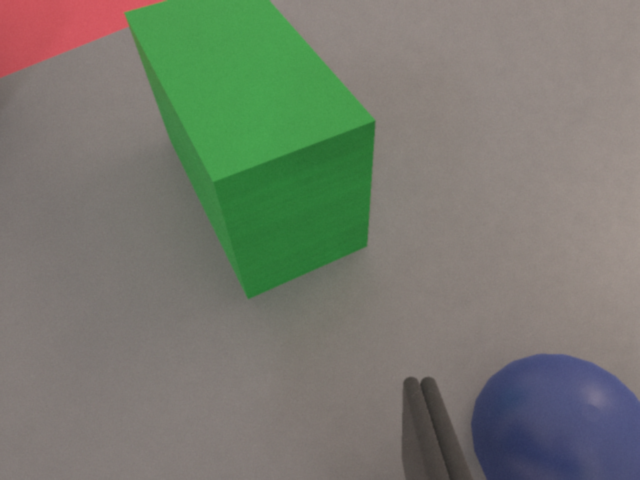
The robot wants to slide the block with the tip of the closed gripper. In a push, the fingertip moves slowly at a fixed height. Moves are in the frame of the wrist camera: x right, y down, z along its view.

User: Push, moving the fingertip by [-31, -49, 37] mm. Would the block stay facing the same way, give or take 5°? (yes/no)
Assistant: yes

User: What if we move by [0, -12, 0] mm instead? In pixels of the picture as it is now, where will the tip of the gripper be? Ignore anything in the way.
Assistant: [417, 369]

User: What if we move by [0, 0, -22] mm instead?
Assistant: [439, 457]

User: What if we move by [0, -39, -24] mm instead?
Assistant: [441, 261]

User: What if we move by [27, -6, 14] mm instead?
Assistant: [506, 379]

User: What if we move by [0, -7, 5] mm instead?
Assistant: [413, 382]
